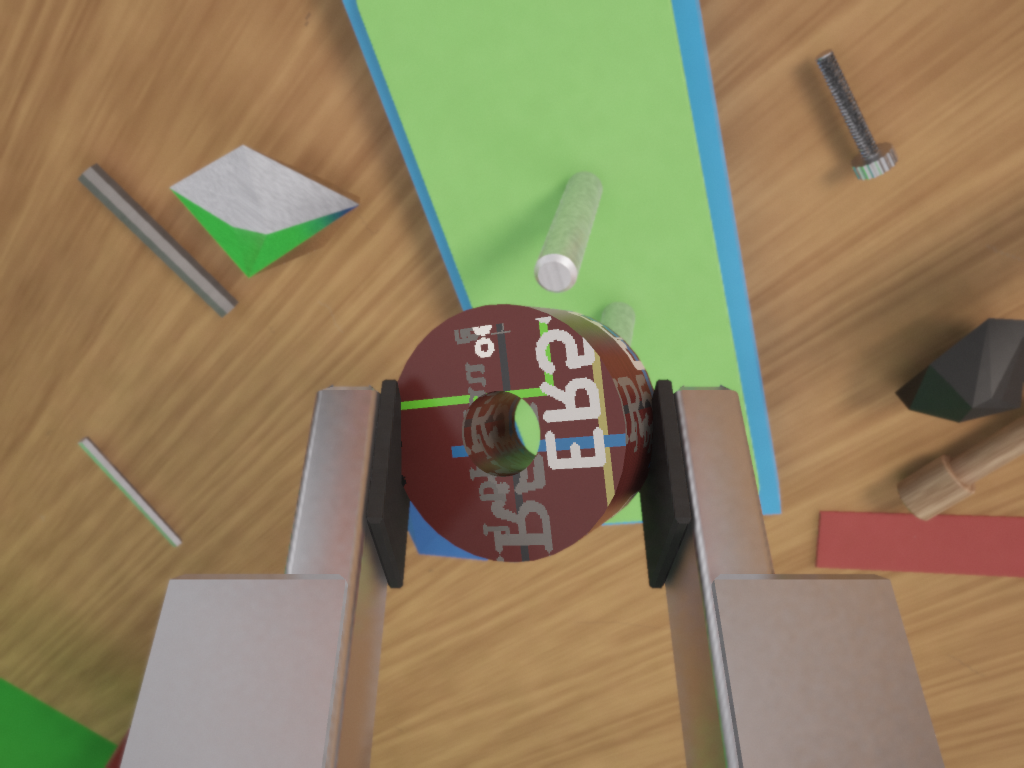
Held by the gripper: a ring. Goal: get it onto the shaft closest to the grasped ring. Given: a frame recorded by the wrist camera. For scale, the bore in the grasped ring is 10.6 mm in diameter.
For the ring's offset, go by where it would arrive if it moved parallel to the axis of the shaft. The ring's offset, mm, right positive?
6.1 mm
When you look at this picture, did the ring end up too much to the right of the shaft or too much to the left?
right
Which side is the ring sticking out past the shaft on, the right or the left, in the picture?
right
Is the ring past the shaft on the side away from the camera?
No
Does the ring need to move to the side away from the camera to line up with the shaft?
Yes
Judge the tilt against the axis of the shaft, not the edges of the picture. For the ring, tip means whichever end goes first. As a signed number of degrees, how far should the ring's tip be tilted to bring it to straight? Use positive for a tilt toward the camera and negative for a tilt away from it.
+28.2°
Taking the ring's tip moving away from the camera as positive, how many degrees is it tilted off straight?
28.2°
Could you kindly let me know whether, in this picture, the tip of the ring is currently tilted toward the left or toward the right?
The tip is tilted toward the right.
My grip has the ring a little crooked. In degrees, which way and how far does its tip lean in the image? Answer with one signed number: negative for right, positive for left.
-20.4°
